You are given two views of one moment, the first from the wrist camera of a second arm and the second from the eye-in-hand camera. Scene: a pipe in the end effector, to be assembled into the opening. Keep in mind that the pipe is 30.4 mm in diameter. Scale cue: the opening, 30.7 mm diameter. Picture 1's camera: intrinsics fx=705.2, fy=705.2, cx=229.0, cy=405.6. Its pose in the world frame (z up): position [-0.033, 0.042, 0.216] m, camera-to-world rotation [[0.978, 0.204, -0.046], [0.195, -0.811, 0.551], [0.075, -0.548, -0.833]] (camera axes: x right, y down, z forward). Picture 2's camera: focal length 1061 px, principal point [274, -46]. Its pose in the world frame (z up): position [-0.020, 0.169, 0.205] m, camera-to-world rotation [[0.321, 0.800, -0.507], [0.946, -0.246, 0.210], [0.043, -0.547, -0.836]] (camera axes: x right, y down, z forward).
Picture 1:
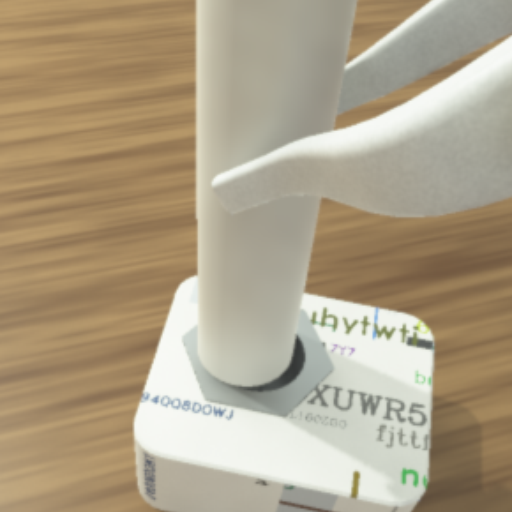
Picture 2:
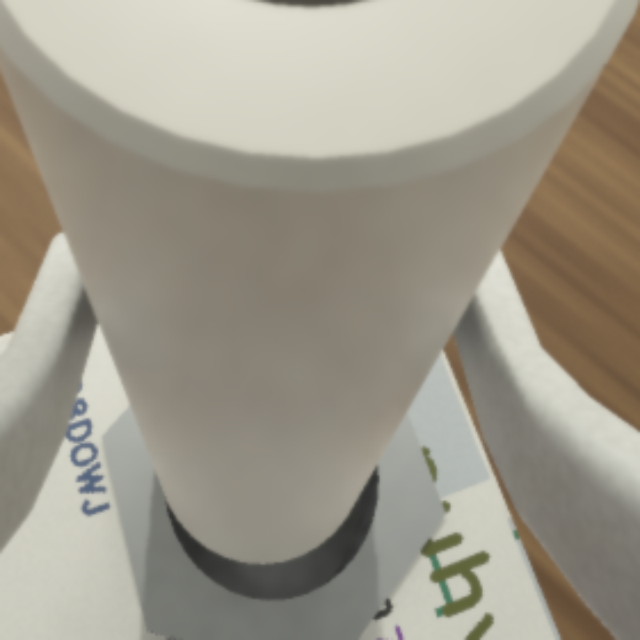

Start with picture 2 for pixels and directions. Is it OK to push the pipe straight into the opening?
No. Move the pipe 1 mm right and 4 mm down in the image. Then slide it straight in.

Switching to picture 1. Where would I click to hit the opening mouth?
[257, 352]

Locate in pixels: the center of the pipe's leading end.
[245, 347]

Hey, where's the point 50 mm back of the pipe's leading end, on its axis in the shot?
[255, 228]

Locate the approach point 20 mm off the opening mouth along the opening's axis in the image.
[265, 310]

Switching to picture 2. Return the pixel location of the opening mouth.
[271, 474]

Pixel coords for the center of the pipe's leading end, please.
[261, 442]

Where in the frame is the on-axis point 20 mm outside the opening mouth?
[278, 453]

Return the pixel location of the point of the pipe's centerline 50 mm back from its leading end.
[268, 349]

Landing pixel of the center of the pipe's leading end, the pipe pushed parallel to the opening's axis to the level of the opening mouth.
[261, 444]

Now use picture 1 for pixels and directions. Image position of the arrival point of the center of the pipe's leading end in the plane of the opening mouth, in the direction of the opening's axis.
[244, 349]

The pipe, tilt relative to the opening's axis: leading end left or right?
right

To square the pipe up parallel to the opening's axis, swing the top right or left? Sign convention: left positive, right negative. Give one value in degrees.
-2
